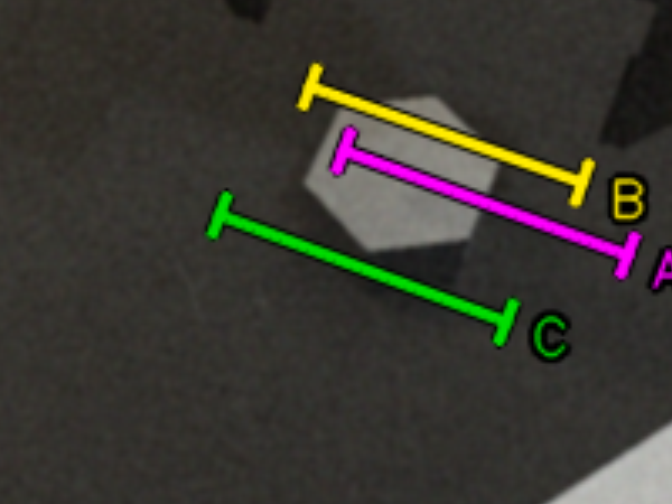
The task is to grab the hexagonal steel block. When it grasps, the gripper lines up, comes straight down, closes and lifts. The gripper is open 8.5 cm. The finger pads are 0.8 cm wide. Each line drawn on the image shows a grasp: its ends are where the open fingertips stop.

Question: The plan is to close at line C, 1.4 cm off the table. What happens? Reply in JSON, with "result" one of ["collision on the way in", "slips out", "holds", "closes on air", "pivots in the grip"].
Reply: {"result": "slips out"}
